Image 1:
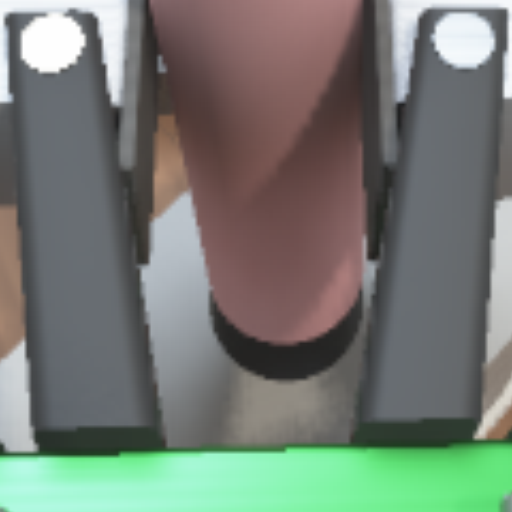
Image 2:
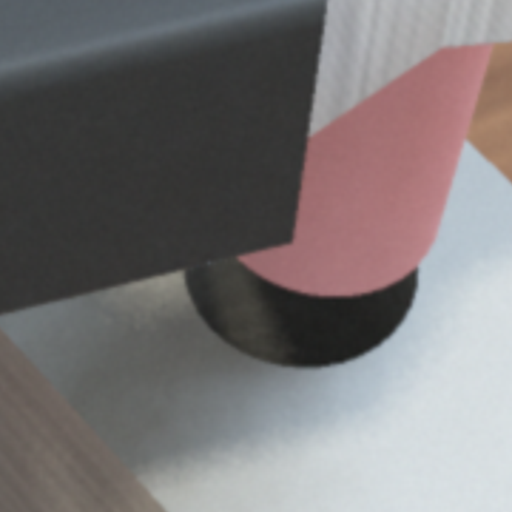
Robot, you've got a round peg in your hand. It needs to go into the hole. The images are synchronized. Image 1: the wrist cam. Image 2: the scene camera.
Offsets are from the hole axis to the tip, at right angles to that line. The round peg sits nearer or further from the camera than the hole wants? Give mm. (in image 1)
Further, 0.8 mm.

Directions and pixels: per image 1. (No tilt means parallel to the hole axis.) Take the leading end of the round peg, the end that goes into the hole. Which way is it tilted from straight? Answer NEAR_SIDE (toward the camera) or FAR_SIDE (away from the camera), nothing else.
NEAR_SIDE

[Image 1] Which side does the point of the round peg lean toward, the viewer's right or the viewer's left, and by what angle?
The viewer's right, 4°

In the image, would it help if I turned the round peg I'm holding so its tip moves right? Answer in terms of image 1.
No
